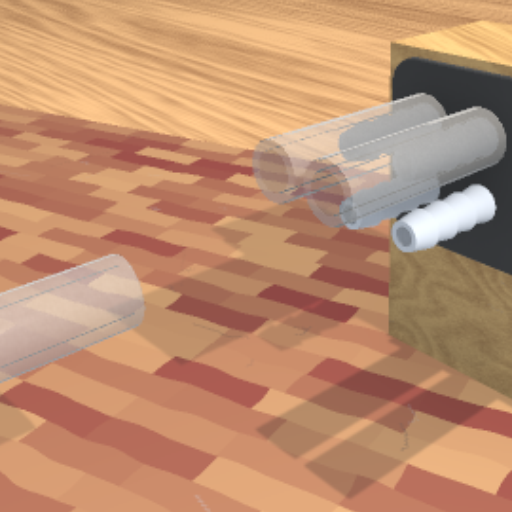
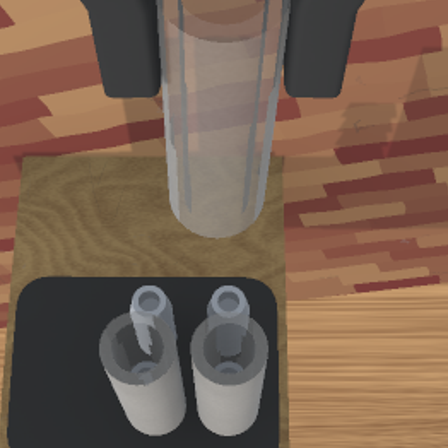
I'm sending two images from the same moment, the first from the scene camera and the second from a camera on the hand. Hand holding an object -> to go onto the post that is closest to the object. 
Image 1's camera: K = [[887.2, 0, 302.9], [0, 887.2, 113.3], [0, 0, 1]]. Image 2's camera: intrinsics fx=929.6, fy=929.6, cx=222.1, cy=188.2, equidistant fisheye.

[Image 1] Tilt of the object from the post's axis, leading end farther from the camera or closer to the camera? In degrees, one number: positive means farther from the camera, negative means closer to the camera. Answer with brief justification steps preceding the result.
If it were straight, the object would be seen about 65° from end-on
It's seen about 66° from end-on
Its back end leans 66 - 65 = 1° farther from the camera, so its leading end points closer to the camera
So: -1

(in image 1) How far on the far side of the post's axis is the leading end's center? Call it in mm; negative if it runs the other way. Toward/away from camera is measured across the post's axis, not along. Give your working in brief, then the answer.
Image 1: leading end at [125, 289], post at [350, 214]
Image 2: leading end at [216, 195], post at [228, 301]
Let g be the gap along the axis, d the offset away from image 1's camera, and s the offset downward in image 1
s ≈ -2.6 mm
In image 1 it looks 46.0 mm out along the axis: 0.77 g + 0.64 d = 46.0
In image 2 it looks -2.1 mm across the axis (right is positive): 0.85 d - 0.53 s = -2.1
Solving: g = 63.1 mm, d = -4.1 mm
So: -4.1
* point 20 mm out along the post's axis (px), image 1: [287, 239]
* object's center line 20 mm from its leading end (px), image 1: [28, 326]
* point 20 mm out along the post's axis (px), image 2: [229, 269]
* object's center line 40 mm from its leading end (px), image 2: [221, 47]
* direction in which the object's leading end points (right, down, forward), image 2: [-0.02, 0.45, 0.89]
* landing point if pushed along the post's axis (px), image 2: [218, 320]
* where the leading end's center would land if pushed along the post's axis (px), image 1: [356, 200]

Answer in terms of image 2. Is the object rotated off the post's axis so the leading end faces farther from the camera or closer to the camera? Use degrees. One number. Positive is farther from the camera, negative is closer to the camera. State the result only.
-1
